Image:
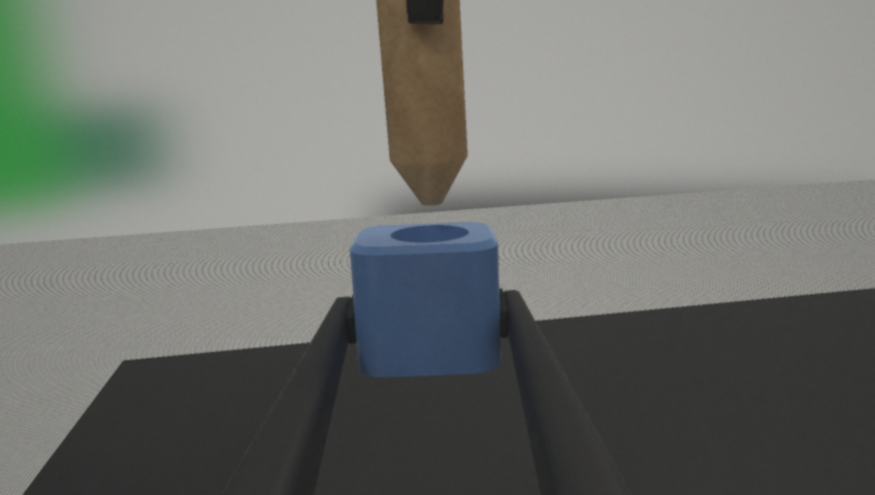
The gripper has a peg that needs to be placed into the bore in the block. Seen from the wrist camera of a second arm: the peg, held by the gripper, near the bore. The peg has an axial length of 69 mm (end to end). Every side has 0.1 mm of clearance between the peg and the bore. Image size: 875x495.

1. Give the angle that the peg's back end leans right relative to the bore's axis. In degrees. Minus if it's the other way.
-1
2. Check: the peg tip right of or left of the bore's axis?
right
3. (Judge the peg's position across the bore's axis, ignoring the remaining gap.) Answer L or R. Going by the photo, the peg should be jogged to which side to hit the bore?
L
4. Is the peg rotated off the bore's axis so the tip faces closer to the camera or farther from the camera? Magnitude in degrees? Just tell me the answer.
2 degrees farther
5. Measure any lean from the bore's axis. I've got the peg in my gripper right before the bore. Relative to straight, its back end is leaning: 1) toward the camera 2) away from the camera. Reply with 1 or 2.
1
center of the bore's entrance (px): (429, 233)
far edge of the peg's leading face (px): (431, 201)
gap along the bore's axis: 0.75 cm
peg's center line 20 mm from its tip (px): (426, 130)
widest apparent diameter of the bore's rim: 79 px
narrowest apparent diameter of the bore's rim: 17 px
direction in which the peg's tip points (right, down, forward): [0.06, 0.96, 0.27]
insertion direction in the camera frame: [0.04, 0.97, 0.24]
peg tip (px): (431, 203)
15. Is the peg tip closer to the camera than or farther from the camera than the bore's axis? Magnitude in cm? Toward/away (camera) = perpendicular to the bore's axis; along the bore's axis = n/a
0.39 cm farther
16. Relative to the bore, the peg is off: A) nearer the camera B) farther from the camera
B
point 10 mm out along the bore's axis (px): (427, 197)
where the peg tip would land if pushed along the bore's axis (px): (433, 230)
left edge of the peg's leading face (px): (421, 204)
